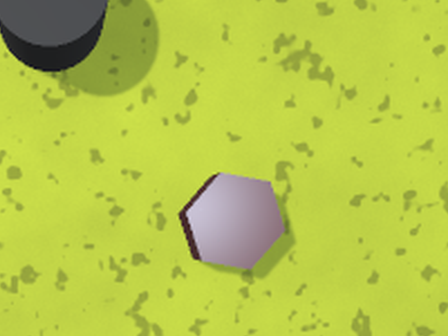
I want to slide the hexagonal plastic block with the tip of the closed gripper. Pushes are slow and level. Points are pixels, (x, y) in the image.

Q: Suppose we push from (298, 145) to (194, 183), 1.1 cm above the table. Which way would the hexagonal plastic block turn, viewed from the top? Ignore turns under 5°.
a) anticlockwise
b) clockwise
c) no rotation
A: a

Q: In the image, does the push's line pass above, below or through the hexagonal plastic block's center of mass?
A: Above it

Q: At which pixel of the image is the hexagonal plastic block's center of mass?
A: (229, 221)
